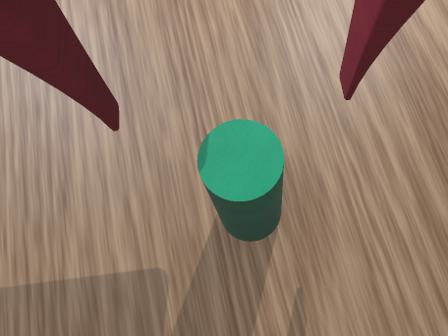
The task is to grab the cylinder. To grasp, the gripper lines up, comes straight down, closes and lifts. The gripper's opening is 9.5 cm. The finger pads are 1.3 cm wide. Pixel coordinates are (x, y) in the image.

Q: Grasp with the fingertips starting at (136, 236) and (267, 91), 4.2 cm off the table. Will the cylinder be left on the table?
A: Yes
